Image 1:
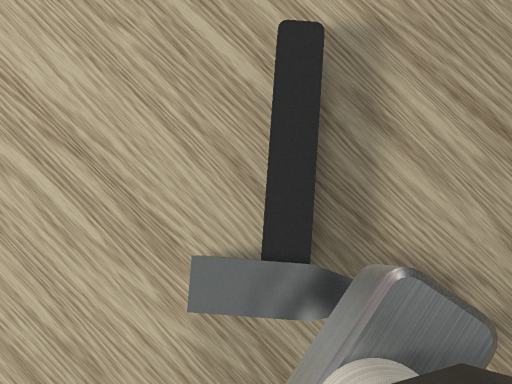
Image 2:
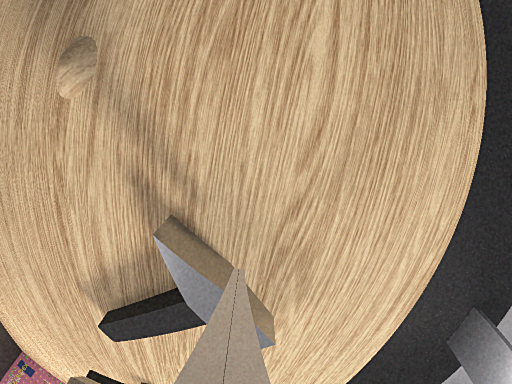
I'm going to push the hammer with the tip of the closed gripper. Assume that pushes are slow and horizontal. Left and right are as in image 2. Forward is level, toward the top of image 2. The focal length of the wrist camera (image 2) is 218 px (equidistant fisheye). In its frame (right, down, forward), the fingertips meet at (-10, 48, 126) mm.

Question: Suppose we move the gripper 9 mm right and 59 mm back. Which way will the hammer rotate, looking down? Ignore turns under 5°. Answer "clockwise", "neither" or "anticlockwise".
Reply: clockwise
